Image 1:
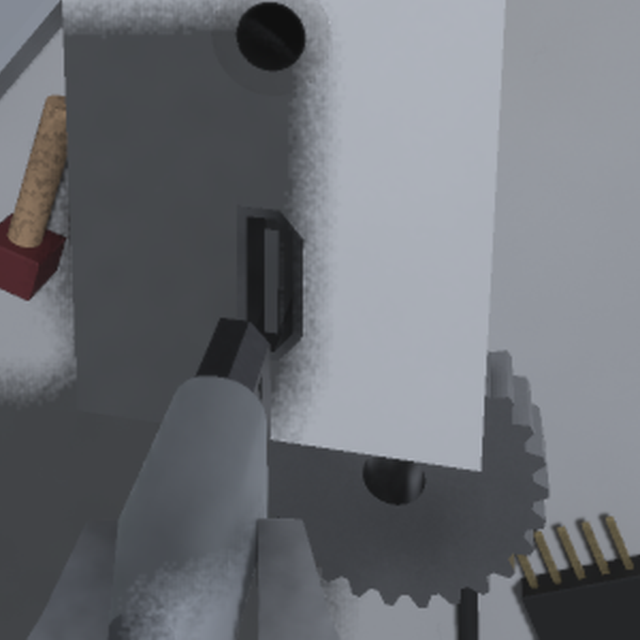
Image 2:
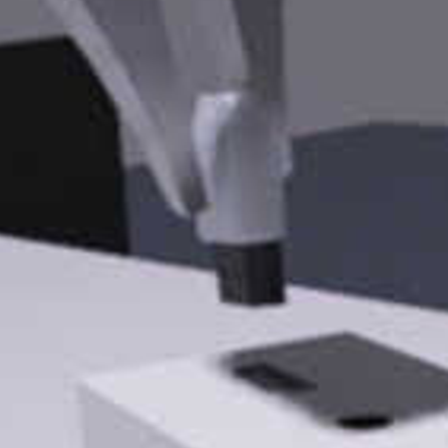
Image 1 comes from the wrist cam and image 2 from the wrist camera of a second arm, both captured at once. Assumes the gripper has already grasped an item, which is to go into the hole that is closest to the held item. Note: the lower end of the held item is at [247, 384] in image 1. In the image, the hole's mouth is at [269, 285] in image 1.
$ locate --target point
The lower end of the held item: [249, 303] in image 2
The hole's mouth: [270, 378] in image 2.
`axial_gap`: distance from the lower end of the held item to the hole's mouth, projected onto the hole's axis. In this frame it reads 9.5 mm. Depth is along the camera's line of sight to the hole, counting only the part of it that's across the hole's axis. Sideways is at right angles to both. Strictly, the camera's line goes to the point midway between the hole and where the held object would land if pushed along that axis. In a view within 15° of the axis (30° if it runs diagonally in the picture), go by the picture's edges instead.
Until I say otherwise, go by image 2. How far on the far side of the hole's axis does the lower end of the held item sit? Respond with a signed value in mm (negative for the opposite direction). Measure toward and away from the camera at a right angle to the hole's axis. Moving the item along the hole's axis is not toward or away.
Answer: 4.6

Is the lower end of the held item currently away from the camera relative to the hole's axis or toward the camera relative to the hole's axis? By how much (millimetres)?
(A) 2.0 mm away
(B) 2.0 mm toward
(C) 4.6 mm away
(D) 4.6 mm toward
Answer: C

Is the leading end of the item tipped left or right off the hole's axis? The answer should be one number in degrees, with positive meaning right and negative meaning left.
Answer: 3

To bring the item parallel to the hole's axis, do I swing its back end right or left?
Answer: Right

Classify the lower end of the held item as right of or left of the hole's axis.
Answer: Left

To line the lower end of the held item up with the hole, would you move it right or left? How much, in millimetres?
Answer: Right, 2.1 mm

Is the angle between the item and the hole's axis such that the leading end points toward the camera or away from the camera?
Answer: Toward

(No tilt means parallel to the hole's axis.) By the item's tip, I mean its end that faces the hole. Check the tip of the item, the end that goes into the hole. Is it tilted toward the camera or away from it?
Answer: Toward the camera
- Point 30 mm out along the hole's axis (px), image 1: [180, 485]
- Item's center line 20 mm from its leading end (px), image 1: [184, 566]
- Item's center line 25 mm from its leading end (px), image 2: [229, 119]
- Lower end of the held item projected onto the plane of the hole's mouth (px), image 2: [253, 371]
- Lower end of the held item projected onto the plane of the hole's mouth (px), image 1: [268, 331]

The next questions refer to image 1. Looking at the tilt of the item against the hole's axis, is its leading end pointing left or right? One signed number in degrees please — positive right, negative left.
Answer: -2

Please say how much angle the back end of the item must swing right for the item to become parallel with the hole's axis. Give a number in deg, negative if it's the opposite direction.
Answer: -2
